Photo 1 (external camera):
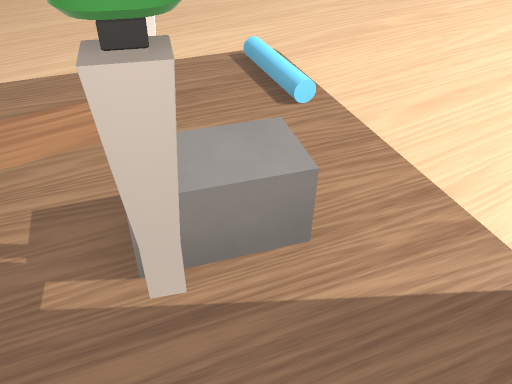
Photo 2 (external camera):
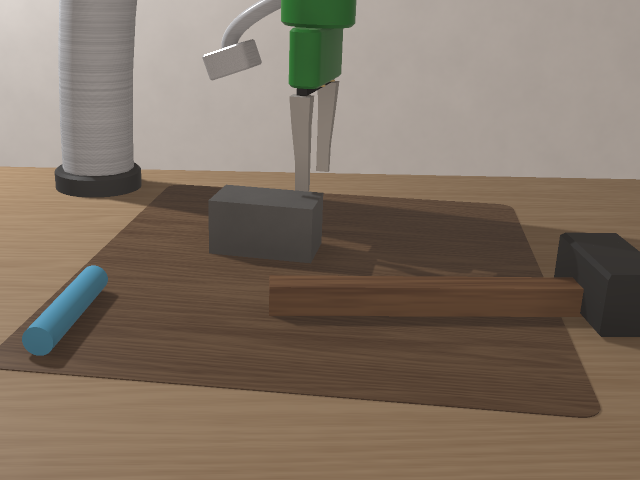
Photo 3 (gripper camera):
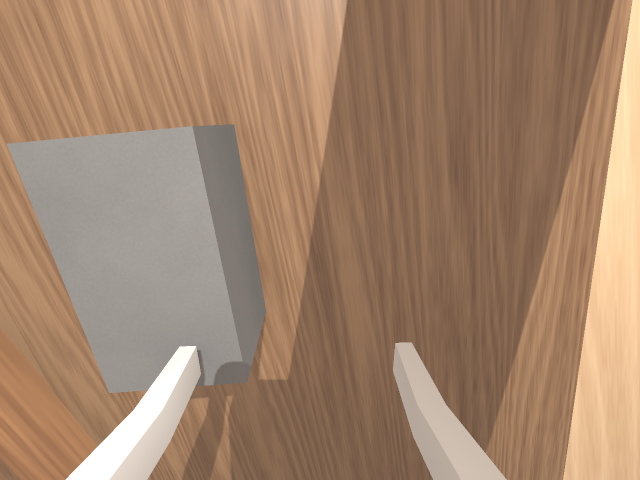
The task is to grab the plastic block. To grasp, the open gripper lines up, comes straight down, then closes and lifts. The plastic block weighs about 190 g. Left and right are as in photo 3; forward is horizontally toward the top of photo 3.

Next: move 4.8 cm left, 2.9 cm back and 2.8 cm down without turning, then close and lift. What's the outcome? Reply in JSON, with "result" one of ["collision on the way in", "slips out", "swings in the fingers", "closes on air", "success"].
{"result": "closes on air"}
